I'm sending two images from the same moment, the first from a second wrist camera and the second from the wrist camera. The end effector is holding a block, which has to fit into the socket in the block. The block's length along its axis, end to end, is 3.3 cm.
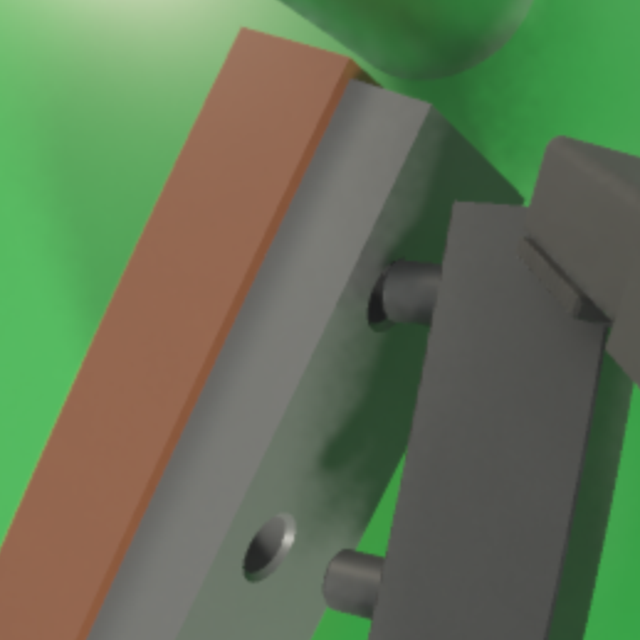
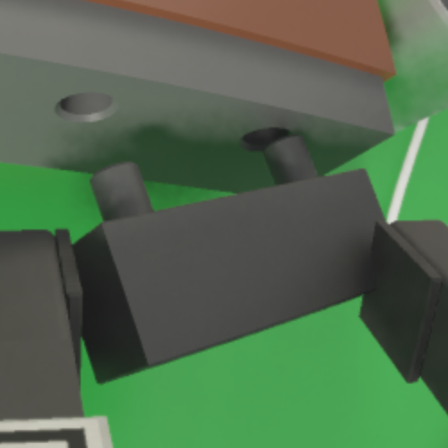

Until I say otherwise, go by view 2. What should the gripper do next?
Swing the block's rear end 13.1° to the left and 9.6° nearer to the camera, pivoting on its leading end. Shift the block 3.2 mm to the left and 2.2 mm further from the camera. Then guide it straight in.

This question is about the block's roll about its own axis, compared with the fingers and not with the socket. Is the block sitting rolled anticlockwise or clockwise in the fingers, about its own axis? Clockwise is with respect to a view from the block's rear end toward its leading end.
clockwise
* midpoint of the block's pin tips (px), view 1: (366, 433)
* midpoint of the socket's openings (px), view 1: (330, 423)
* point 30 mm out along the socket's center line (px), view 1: (509, 518)
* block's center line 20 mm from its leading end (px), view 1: (503, 457)
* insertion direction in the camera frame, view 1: [-0.73, -0.43, 0.53]
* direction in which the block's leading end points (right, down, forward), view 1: [-0.82, -0.16, 0.55]
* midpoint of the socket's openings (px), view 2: (182, 124)
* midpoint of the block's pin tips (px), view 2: (203, 155)
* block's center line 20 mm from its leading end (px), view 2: (242, 259)
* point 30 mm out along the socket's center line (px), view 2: (200, 279)
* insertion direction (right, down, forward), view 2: [-0.04, -0.96, 0.29]
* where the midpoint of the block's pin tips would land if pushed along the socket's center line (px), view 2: (198, 117)
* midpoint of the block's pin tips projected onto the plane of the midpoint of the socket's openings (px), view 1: (322, 410)

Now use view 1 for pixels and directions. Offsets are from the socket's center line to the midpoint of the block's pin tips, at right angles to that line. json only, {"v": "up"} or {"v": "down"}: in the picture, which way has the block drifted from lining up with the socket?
{"v": "up"}
